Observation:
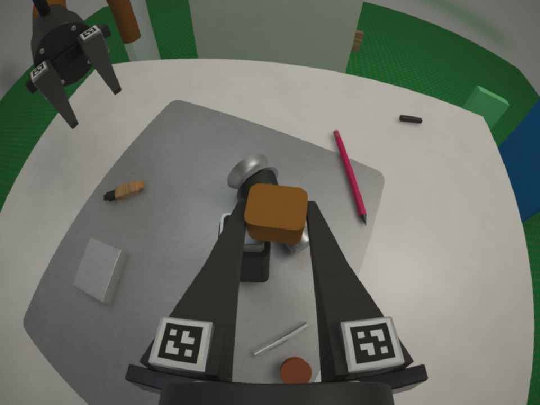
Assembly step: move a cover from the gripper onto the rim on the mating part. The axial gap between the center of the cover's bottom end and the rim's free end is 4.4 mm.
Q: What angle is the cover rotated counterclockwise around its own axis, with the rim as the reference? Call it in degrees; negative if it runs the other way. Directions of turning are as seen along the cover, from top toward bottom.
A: -7.9

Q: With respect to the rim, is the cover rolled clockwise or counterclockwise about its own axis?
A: clockwise

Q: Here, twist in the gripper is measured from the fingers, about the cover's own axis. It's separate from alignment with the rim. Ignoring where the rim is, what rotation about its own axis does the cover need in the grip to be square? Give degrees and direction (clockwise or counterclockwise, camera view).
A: 7.9° counterclockwise

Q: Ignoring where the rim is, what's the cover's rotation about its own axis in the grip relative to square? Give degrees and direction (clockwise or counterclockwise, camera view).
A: 7.9° clockwise

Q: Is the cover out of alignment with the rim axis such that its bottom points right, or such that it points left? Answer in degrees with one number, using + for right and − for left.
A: 1.8

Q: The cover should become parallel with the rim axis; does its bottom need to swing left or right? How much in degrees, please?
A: 1.8° left

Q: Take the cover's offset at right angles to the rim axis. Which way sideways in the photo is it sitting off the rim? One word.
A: right

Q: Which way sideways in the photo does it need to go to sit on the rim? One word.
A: left
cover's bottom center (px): [276, 222]
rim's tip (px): [242, 229]
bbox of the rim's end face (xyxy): [218, 213, 264, 245]
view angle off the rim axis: 21.8°
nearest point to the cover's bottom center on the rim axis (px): [241, 226]
